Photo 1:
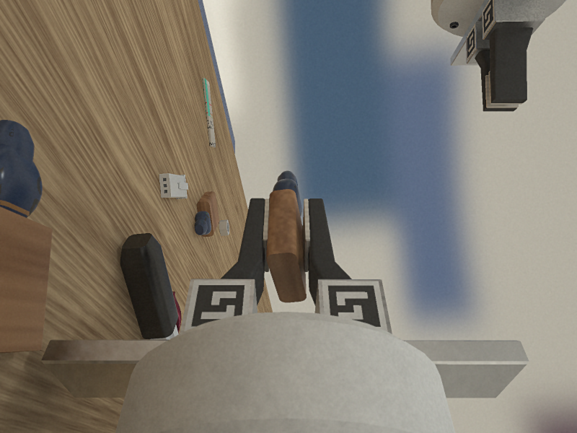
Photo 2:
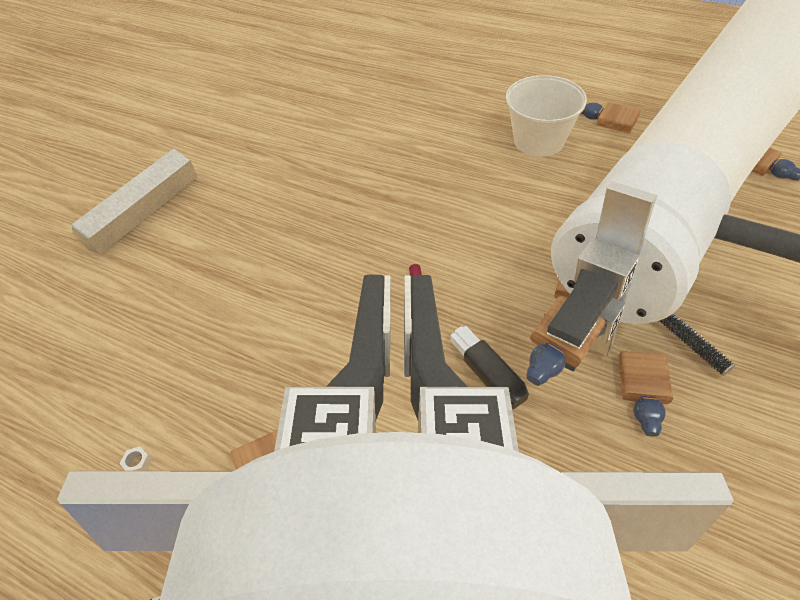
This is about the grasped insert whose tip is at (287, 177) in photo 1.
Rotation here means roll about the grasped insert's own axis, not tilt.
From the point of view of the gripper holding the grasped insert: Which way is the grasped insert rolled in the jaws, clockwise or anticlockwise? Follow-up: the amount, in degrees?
anticlockwise, 10°
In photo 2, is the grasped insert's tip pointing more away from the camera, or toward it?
toward
